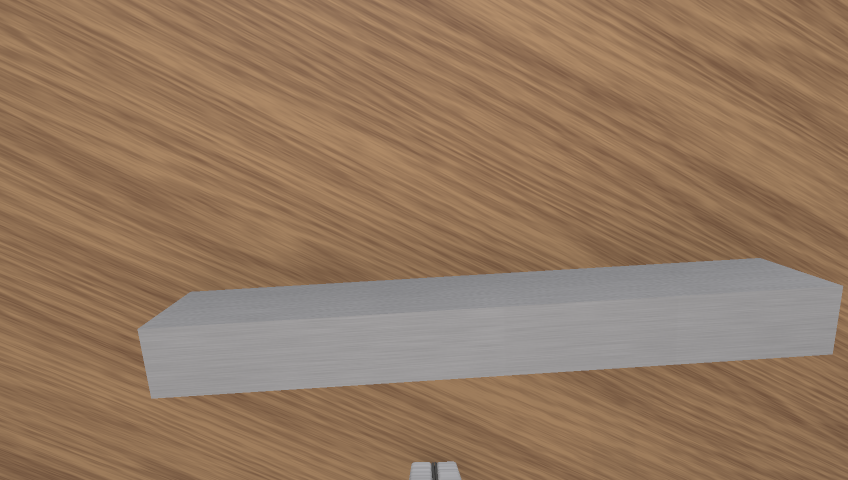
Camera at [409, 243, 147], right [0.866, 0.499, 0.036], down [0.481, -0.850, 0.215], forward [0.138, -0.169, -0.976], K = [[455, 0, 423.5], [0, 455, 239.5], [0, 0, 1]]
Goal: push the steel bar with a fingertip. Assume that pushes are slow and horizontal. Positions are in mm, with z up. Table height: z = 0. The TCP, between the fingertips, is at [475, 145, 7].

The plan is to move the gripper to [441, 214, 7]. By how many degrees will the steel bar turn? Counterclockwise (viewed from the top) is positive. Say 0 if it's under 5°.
-17

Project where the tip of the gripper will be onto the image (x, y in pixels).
[449, 272]
